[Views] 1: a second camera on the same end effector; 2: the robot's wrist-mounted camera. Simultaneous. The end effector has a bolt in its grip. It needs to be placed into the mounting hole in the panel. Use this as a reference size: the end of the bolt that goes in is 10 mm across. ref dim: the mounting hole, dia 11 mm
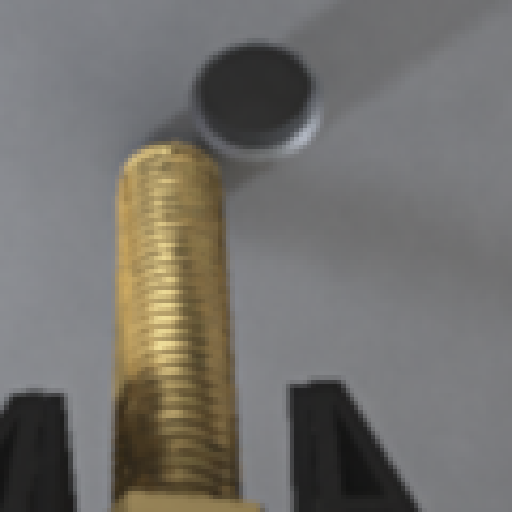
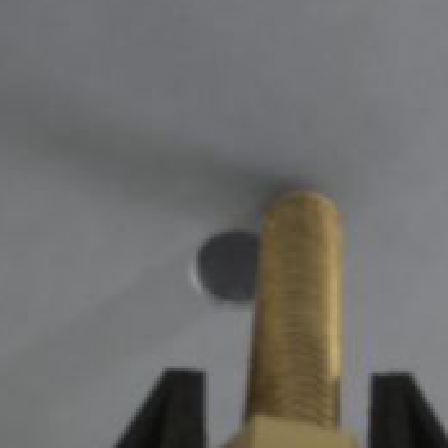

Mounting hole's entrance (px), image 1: (257, 102)
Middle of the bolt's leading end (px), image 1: (170, 185)
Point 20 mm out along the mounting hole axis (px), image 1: (262, 210)
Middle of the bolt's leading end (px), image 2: (302, 224)
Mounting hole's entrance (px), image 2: (236, 270)
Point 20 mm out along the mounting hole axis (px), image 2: (229, 357)
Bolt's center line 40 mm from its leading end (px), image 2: (292, 404)
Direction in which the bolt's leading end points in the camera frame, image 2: [0.02, -0.47, 0.88]
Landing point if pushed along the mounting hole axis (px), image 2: (302, 219)
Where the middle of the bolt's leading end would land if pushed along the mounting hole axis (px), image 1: (170, 178)

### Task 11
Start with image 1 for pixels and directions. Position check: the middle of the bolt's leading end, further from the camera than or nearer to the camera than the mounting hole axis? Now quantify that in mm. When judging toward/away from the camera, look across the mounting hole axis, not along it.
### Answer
Further, 8 mm

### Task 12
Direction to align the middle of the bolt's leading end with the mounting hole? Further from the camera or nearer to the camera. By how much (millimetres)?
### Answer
Nearer, 8 mm

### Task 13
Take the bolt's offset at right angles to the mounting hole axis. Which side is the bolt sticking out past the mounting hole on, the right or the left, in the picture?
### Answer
left

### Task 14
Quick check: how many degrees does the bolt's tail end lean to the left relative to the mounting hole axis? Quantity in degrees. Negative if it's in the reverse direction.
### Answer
-1
